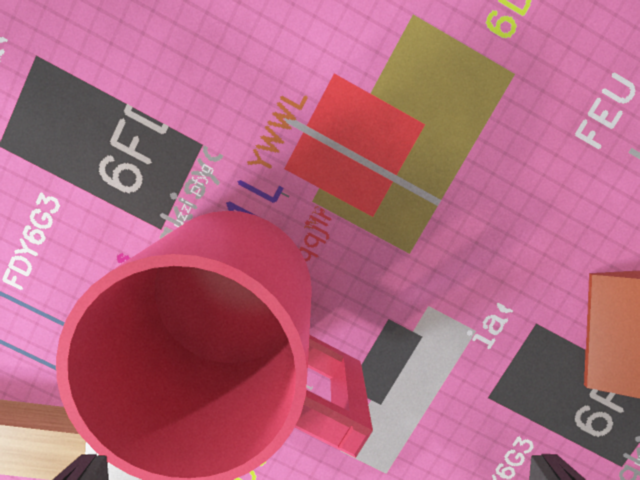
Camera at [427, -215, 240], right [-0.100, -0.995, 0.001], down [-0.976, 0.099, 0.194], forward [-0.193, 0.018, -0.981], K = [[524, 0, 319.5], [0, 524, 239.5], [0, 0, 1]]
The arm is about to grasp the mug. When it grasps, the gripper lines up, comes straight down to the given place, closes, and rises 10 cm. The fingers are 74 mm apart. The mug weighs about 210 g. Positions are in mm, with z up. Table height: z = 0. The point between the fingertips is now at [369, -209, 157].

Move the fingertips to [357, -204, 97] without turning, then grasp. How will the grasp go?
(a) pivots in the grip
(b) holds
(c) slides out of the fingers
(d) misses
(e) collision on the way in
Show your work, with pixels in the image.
Open fingertips: [180, 383] and [432, 383]
Their height above the table: 97 mm
Way in: clear.
Between the pads: nothing. They close 7 mm short of it.
Answer: d
